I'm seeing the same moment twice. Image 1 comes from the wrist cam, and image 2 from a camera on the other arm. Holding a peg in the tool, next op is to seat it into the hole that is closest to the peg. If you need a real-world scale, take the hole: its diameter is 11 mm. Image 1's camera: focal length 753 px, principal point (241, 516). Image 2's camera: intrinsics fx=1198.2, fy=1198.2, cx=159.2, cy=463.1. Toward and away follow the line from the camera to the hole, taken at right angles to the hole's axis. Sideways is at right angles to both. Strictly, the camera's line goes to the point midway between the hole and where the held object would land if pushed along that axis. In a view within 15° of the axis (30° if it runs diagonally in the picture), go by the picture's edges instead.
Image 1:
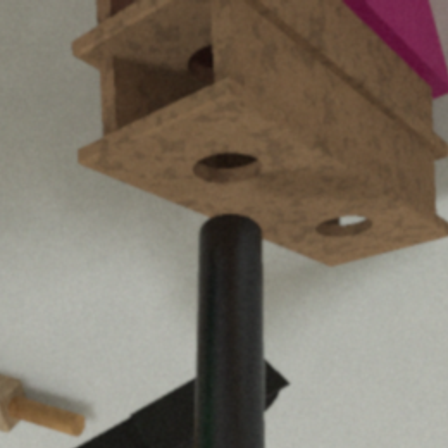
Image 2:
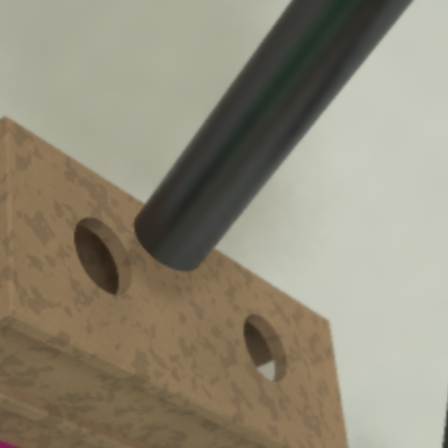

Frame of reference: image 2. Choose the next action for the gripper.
Tilt the peg's tail end 19° toward the bottom of the picture and 7° further from the camera, pivoting on its tip. Move the peg 2.3 mm toward the top of the picture. Then push it straight in.
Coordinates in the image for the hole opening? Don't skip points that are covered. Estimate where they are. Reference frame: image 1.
(227, 168)
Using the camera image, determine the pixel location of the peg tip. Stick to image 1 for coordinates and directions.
(230, 235)
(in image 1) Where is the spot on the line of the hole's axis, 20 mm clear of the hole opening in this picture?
(233, 298)
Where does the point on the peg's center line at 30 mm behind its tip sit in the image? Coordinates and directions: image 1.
(229, 405)
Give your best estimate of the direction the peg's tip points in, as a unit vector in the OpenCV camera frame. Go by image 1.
[0.00, -0.95, 0.32]
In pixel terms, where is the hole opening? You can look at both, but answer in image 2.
(103, 256)
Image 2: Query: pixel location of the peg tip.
(168, 240)
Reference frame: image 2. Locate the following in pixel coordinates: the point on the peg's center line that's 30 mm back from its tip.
(306, 59)
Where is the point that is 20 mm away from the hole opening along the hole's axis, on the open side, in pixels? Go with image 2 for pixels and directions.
(223, 187)
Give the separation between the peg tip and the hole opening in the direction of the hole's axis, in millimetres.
9.5 mm
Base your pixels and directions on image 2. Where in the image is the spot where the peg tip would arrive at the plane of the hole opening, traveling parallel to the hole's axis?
(113, 270)
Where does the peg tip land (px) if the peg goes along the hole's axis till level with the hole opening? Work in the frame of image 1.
(227, 175)
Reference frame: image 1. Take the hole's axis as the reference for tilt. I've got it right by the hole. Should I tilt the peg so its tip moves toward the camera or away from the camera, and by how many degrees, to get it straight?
Tip toward the camera, 20°
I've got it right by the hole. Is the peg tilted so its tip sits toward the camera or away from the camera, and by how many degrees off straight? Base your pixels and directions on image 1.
Tip away from the camera, 20°
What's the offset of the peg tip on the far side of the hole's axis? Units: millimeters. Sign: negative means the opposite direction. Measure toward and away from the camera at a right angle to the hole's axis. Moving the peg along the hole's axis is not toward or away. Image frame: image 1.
2.4
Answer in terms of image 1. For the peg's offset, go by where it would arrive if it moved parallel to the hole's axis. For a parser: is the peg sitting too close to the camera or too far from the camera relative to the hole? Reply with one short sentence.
It is too far from the camera.
